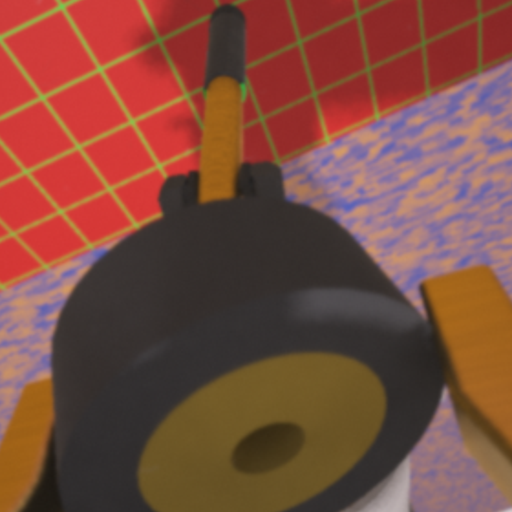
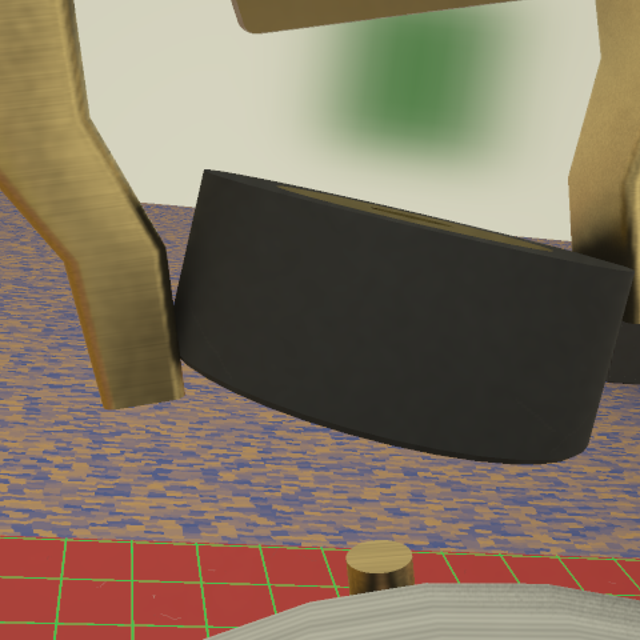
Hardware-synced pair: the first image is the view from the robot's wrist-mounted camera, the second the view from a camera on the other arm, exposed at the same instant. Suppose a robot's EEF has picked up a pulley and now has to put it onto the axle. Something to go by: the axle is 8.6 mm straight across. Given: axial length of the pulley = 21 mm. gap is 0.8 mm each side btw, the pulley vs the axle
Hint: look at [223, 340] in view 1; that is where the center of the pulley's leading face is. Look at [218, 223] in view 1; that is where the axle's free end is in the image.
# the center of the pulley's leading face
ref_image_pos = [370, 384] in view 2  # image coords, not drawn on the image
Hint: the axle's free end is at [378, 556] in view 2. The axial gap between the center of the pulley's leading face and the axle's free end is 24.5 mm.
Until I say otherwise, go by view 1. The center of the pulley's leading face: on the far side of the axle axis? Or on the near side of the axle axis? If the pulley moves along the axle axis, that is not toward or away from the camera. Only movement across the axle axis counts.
far side
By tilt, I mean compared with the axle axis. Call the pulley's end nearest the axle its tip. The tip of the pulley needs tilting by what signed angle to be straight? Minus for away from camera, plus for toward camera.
+9°
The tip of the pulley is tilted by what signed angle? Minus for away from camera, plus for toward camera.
-9°
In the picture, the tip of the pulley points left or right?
left
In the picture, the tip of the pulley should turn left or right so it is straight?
right
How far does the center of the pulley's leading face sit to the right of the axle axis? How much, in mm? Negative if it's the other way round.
+1.6
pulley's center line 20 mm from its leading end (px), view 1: [266, 442]
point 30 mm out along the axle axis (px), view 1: [211, 356]
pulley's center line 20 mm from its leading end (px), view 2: [409, 225]
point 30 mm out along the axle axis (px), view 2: [357, 334]
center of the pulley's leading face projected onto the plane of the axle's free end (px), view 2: [388, 568]
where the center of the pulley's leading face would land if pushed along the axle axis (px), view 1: [226, 236]
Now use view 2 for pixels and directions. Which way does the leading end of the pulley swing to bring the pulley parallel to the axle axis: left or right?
right
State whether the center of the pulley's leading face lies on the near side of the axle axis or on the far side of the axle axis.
near side
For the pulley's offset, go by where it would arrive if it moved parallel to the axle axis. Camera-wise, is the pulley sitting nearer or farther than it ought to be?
nearer
